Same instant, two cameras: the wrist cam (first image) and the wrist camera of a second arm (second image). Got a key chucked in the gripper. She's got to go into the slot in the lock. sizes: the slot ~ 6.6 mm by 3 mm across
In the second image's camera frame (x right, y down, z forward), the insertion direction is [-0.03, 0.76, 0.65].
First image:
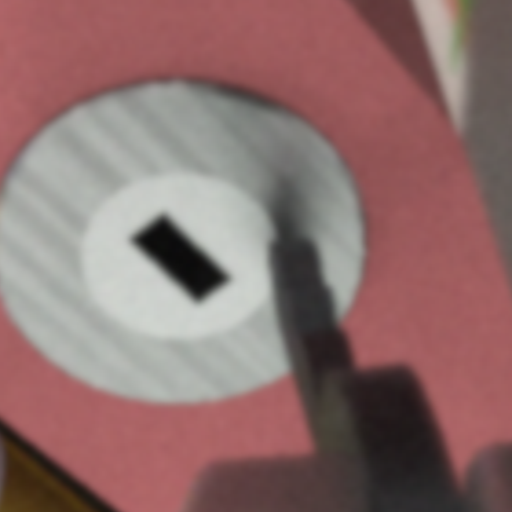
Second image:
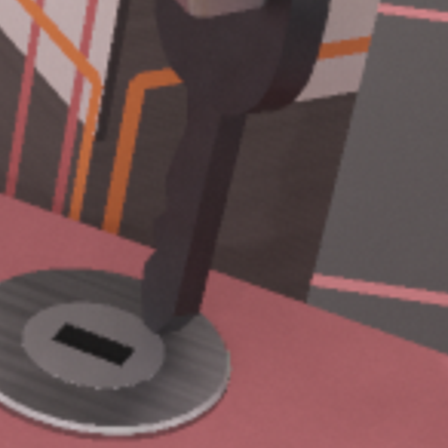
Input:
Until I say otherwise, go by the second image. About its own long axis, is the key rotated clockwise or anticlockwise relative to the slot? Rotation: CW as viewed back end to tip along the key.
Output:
clockwise

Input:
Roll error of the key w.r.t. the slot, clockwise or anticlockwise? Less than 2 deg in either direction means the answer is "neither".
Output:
clockwise

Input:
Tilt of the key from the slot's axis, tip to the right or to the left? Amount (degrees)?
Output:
1.4 deg left

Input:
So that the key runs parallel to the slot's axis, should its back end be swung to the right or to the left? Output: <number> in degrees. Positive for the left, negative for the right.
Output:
1.4

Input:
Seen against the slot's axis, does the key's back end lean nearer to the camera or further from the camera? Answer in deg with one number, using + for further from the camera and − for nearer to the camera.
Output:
5.8

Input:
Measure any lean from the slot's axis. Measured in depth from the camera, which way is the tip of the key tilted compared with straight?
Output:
Toward the camera

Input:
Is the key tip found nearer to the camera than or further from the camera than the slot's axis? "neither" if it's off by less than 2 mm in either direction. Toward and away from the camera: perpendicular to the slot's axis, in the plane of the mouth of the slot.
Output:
further

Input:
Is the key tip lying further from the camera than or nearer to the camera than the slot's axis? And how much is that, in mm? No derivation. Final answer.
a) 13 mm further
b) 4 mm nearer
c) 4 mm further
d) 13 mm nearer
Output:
c
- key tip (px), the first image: (287, 252)
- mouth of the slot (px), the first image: (181, 259)
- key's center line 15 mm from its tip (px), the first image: (330, 385)
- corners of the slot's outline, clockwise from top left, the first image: (126, 239), (163, 210), (234, 278), (197, 305)
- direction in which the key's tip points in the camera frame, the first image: [-0.18, -0.57, 0.80]
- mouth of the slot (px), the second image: (93, 344)
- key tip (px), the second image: (161, 327)
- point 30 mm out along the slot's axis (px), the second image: (150, 38)
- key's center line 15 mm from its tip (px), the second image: (197, 172)
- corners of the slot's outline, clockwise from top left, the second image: (65, 322), (136, 349), (121, 367), (50, 340)
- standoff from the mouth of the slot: 0 mm
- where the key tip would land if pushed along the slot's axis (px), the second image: (160, 330)
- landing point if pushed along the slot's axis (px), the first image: (287, 250)

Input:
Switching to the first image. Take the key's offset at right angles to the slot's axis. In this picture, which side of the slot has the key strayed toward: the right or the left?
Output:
It has strayed toward the right.

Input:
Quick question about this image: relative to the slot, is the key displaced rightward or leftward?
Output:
It's displaced rightward.
